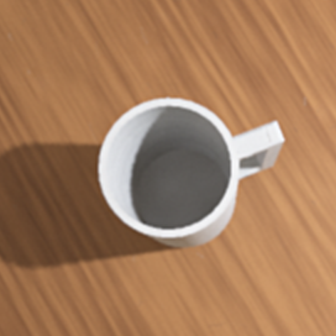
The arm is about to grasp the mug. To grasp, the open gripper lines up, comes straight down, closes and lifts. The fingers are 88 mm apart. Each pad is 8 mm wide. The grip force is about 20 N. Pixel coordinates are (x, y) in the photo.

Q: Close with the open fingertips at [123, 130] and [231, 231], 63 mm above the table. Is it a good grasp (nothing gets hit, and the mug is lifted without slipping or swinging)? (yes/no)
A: yes
